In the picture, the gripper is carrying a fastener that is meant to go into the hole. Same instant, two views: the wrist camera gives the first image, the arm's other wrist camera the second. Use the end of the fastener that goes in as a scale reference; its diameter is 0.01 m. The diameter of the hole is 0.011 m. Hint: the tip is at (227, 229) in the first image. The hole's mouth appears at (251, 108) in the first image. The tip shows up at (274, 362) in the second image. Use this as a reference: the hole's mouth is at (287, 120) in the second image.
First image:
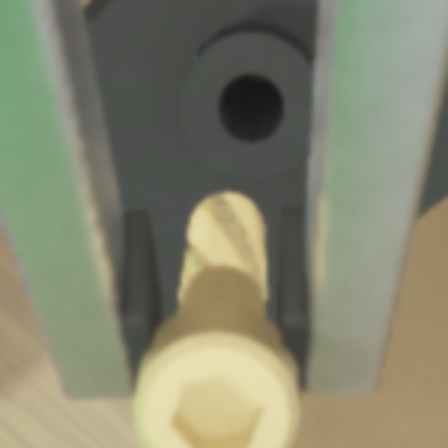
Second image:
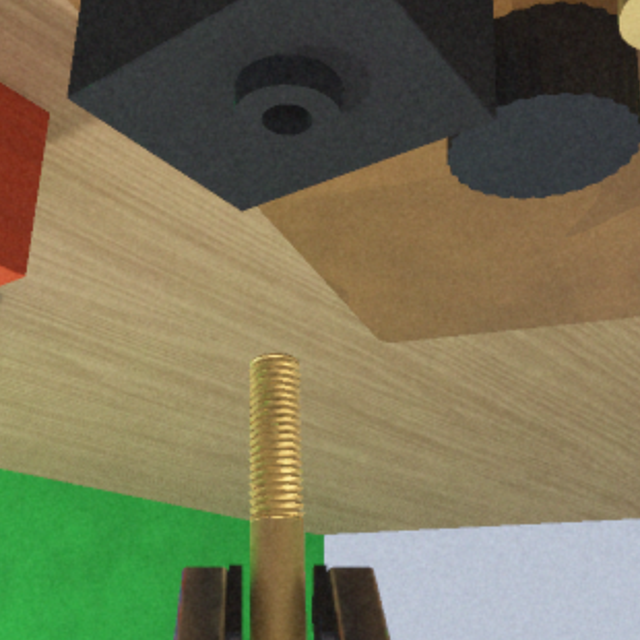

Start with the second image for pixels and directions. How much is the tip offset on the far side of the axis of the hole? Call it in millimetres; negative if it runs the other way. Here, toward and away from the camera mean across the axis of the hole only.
-0.3
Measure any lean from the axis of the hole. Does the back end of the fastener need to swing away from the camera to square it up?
Yes
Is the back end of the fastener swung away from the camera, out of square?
No
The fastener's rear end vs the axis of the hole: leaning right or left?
Right
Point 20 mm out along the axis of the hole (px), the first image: (243, 147)
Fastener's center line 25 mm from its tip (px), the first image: (223, 290)
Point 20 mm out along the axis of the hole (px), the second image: (282, 204)
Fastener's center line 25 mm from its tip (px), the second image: (276, 488)
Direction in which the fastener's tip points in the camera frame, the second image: [0.00, -0.93, 0.37]
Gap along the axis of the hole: 54.6 mm
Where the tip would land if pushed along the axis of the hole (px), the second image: (287, 119)
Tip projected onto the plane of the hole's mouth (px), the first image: (251, 106)
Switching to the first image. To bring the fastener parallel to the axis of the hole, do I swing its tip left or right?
Right
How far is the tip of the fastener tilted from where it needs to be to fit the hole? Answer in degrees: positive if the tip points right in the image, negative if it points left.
-2°
